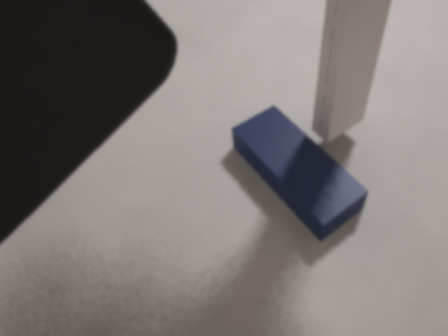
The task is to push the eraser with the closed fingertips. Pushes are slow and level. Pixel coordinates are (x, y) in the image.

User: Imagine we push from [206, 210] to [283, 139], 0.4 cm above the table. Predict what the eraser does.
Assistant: It slides, and turns clockwise by about 45° (seen from above).
